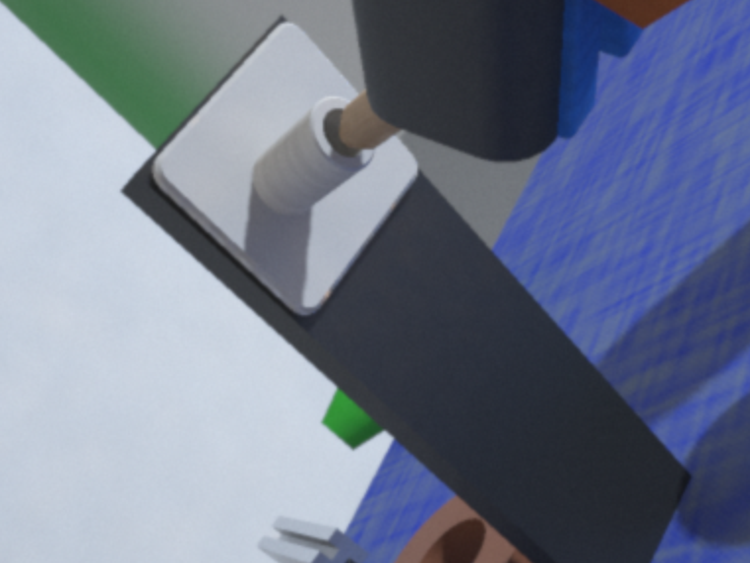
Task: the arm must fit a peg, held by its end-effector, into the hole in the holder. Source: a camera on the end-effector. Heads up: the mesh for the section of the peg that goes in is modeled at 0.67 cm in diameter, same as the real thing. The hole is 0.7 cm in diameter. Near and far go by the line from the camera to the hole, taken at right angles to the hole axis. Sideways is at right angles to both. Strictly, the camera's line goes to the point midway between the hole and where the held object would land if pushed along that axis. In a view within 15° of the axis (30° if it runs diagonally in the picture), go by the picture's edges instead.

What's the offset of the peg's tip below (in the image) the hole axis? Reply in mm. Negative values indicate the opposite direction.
0.7

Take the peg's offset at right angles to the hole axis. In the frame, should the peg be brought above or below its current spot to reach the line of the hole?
Above

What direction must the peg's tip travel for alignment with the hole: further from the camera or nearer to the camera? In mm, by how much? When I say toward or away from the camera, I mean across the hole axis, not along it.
0.5 mm nearer

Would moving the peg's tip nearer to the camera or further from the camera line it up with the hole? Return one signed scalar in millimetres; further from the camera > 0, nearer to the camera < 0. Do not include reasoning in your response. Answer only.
-0.5
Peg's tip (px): (350, 134)
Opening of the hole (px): (344, 133)
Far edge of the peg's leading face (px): (358, 128)
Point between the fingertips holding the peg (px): (510, 48)
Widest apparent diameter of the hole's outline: 53 px
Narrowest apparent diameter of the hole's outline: 38 px
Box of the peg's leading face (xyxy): [339, 122, 361, 147]
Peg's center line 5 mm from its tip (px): (366, 123)
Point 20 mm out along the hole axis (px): (418, 72)
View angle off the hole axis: 37 degrees
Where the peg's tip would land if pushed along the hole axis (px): (349, 135)
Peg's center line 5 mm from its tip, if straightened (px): (367, 121)
